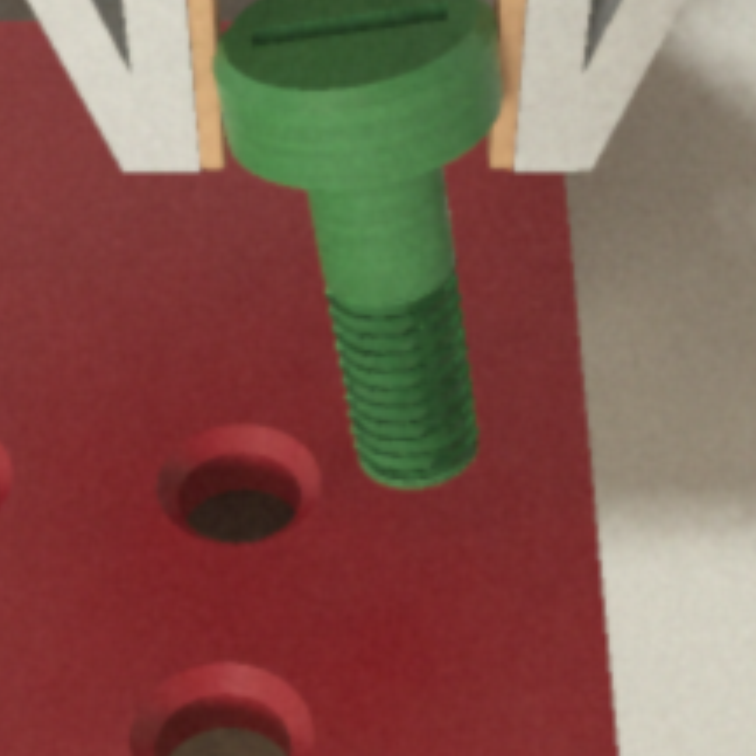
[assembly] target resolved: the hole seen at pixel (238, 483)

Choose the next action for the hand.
Swing the held part's back end 8° to the right and 7° nearer to the camera, pivoting on its tip. Move the held part 0.0120 m to the left and 0.0059 m further from the camera. Then guide it straight in.
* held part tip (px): (419, 451)
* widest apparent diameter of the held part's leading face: 120 px
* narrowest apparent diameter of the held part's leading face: 75 px
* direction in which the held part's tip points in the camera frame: [0.15, 0.70, 0.70]
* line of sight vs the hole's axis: 43°
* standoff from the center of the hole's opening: 0.0090 m
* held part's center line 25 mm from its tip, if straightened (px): (430, 120)
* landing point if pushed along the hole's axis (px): (415, 543)
